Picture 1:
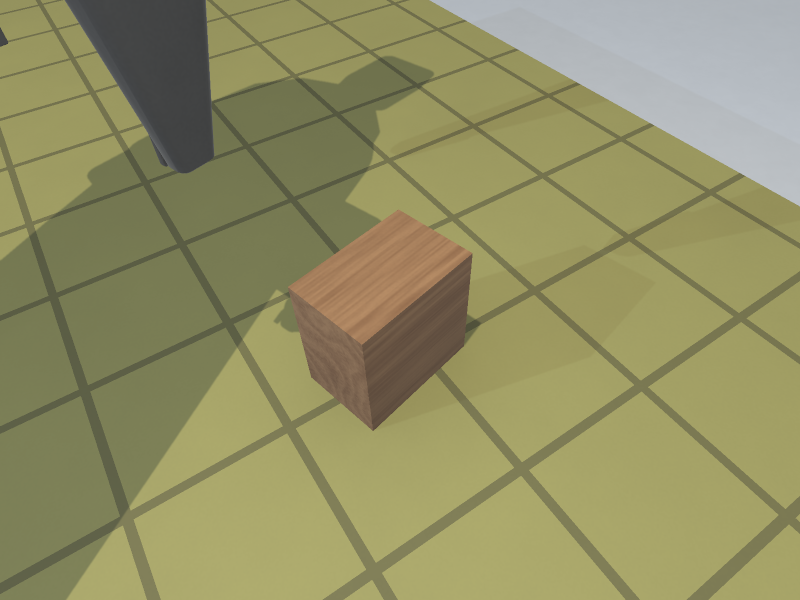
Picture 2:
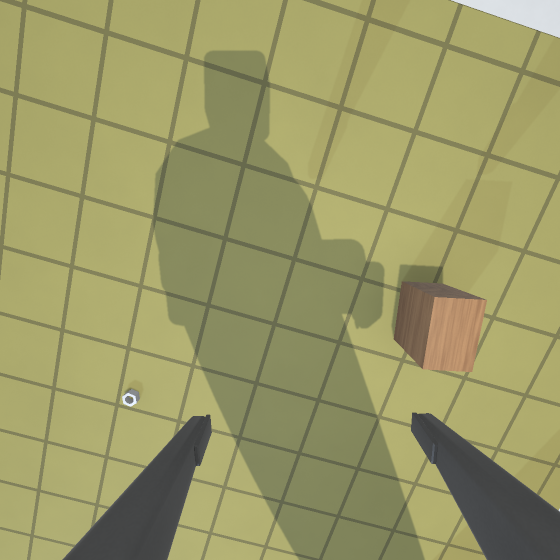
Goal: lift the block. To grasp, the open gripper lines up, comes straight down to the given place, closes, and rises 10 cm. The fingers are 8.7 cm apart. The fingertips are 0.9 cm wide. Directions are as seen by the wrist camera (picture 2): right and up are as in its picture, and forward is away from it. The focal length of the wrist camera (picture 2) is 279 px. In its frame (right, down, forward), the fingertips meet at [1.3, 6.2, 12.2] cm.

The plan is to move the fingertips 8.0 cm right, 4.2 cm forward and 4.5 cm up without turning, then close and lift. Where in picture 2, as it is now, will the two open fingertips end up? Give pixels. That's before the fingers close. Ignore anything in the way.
[363, 310] and [512, 307]

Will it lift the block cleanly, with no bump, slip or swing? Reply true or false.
true

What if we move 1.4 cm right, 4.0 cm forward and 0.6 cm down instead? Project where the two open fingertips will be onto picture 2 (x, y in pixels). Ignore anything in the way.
[252, 398] and [402, 396]

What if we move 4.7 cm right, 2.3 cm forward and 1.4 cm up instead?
[311, 374] and [480, 371]

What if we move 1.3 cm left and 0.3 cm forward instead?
[183, 419] and [378, 417]

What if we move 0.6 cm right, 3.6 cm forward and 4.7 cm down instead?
[237, 473] and [391, 472]

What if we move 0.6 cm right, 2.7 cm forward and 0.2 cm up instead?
[234, 394] and [398, 392]

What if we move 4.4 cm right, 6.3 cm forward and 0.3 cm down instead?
[301, 378] and [433, 376]

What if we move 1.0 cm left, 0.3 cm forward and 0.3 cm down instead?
[189, 426] and [384, 424]
